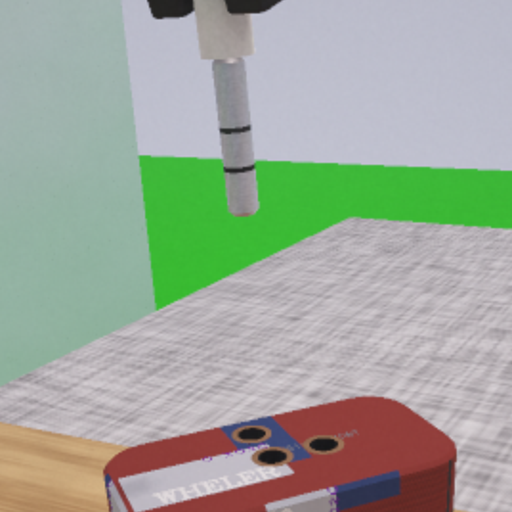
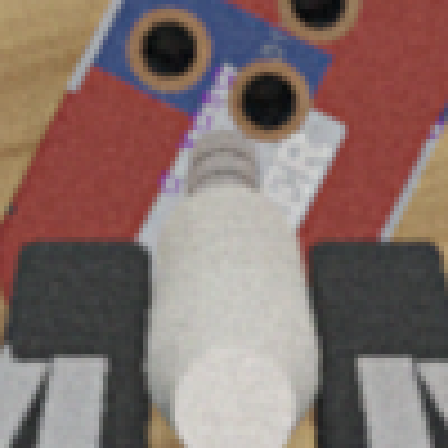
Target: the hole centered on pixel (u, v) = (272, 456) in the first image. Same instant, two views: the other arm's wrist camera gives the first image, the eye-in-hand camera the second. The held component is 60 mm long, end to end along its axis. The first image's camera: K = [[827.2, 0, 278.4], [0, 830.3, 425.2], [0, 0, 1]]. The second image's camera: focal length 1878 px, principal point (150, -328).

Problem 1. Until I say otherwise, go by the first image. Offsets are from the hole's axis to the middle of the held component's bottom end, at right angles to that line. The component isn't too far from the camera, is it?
Yes, it is.
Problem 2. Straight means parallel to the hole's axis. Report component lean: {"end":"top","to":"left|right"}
{"end":"top","to":"left"}
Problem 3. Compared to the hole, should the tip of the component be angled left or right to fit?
Left.
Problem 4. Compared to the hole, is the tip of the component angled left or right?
Right.
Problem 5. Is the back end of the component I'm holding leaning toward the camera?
Yes.
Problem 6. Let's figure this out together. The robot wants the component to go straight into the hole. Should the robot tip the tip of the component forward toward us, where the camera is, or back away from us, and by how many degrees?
Forward toward us, 3 degrees.
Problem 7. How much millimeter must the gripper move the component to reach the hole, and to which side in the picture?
3.1 mm to the right
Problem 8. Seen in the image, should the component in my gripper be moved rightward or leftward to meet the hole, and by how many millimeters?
Rightward, 3.1 mm
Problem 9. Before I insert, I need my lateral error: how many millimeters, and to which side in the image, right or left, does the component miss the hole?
3.1 mm, left
